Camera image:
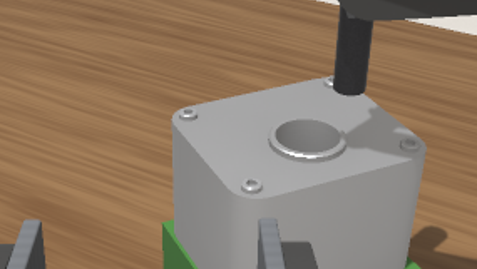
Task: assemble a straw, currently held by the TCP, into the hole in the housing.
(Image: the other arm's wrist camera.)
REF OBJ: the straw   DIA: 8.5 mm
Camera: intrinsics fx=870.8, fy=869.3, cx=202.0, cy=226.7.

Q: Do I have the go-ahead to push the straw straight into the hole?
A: No. Shift the straw 9.6 mm to the left. Then guide it straight in.

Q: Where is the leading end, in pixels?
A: (349,87)

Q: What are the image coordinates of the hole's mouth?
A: (307,135)

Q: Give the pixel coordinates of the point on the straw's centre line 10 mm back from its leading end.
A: (352,52)

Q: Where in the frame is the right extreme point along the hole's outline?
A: (340,138)

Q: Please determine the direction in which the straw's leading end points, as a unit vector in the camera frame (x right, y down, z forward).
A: [0.01, 0.79, 0.62]

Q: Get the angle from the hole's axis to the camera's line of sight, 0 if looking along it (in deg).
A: 59.6

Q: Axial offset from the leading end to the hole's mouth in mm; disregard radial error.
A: 16.8 mm

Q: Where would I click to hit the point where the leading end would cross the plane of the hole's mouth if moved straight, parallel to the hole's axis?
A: (342,143)
